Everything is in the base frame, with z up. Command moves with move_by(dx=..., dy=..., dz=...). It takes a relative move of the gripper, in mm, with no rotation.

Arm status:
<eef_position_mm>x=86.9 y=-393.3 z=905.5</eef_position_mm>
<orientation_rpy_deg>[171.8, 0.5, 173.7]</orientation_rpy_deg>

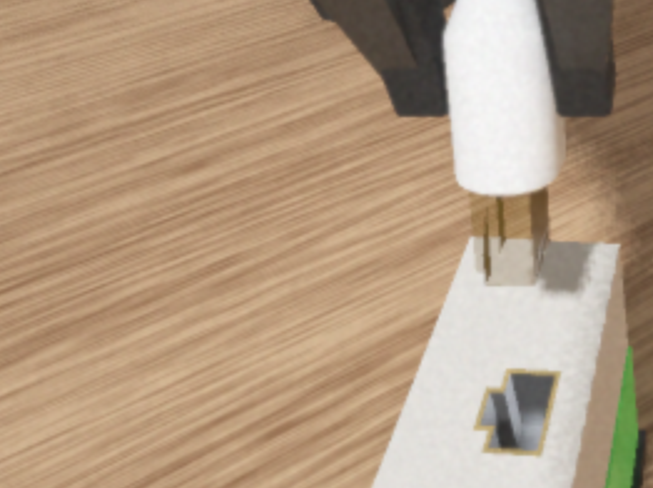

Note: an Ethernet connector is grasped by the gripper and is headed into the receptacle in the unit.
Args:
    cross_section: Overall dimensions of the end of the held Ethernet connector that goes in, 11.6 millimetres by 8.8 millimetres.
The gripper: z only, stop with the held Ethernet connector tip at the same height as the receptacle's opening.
move_by(dx=0.0, dy=0.0, dz=-21.4)
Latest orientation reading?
[171.8, 0.5, 173.7]
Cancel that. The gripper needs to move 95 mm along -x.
move_by(dx=-95.0, dy=0.0, dz=0.0)
